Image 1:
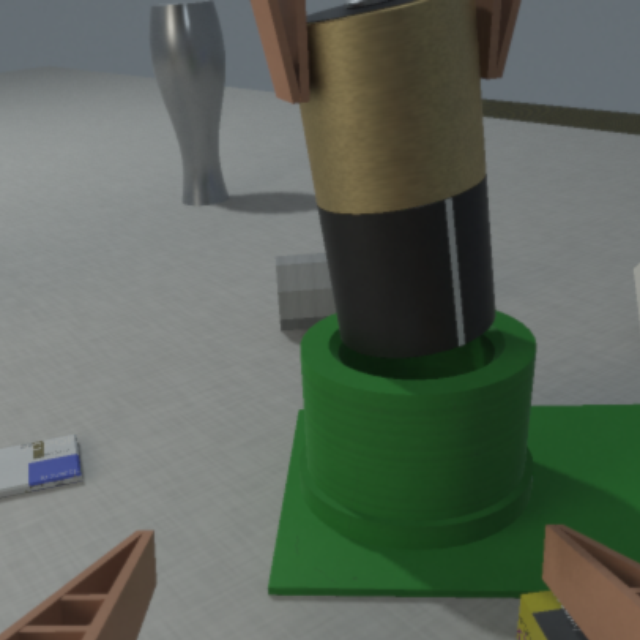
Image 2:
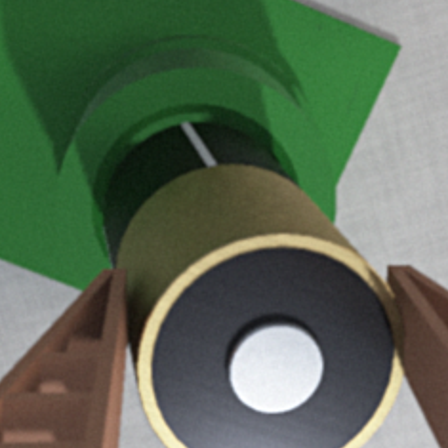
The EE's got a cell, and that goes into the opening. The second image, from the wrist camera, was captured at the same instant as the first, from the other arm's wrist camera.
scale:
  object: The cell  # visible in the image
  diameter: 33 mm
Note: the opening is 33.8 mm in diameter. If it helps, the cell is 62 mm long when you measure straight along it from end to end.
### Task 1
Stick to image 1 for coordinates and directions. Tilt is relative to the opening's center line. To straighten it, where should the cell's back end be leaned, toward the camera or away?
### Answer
It should be leaned away from the camera.
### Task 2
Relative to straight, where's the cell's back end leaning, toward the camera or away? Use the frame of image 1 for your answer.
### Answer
It's leaning toward the camera.
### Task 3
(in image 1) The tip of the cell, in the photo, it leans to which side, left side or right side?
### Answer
right
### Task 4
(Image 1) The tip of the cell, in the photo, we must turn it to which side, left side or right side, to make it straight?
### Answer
left
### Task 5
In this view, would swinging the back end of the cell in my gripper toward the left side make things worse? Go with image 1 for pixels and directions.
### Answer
Yes
